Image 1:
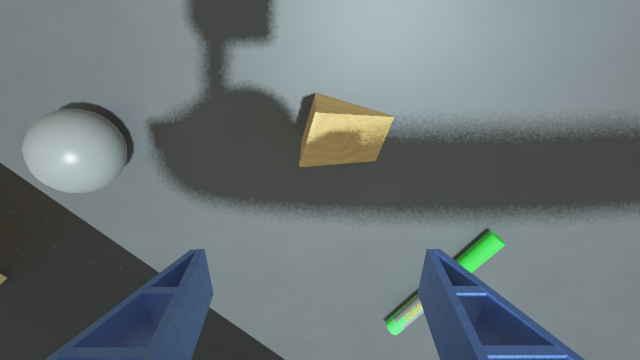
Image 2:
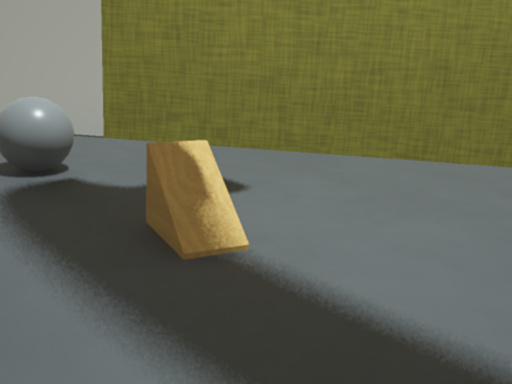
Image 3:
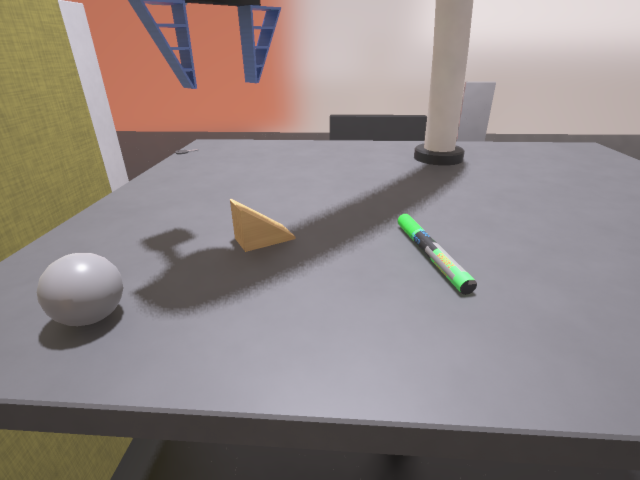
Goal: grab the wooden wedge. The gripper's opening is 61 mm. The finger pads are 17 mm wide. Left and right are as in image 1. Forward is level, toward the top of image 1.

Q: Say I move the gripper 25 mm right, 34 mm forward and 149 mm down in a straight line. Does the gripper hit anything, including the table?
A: No
